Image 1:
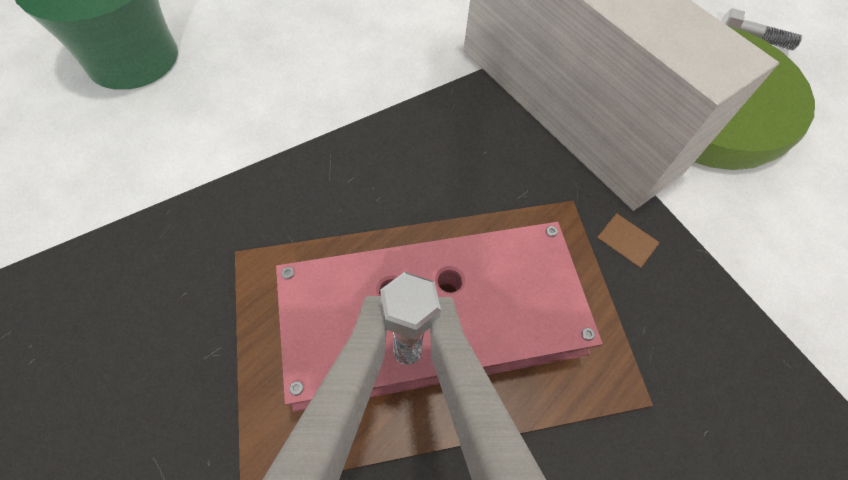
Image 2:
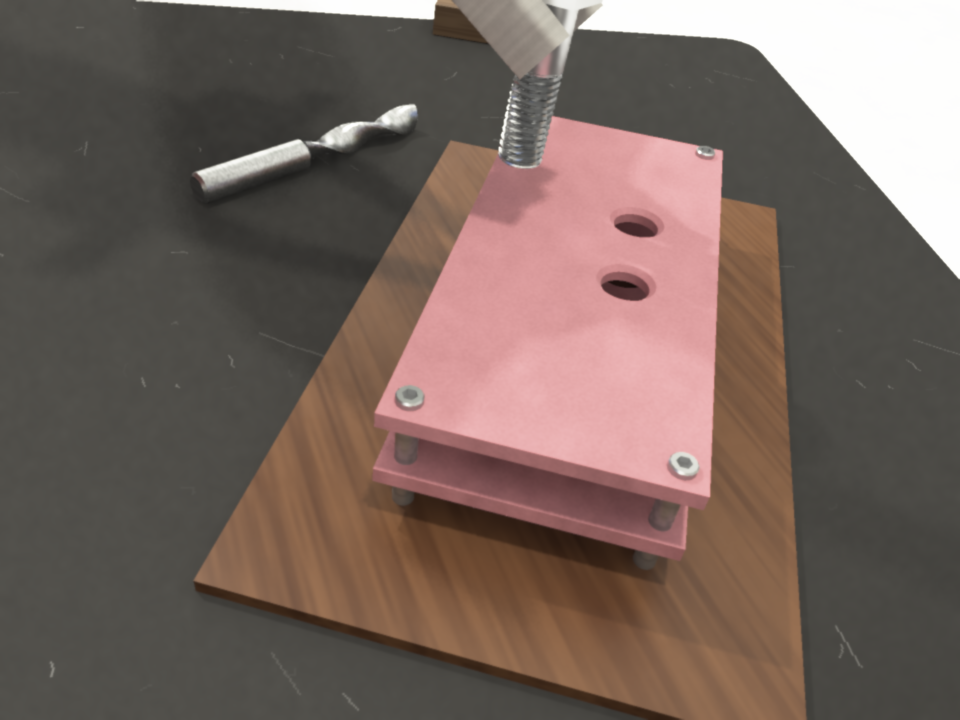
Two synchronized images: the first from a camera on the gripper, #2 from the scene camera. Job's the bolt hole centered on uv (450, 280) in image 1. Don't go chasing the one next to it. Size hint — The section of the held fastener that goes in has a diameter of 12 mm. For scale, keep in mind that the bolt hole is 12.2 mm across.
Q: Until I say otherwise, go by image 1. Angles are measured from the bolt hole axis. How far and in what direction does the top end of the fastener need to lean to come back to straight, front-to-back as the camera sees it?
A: 4° toward the camera
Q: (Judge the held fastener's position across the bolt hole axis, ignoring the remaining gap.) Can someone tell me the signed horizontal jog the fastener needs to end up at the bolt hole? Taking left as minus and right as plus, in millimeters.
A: +14.4 mm
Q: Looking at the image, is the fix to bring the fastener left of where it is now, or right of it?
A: The fix is to bring it right.
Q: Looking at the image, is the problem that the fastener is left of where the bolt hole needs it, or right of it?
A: It's left of it.
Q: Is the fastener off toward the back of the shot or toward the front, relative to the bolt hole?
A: Toward the front
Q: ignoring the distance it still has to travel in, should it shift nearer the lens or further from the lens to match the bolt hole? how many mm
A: further from the lens, 41.3 mm
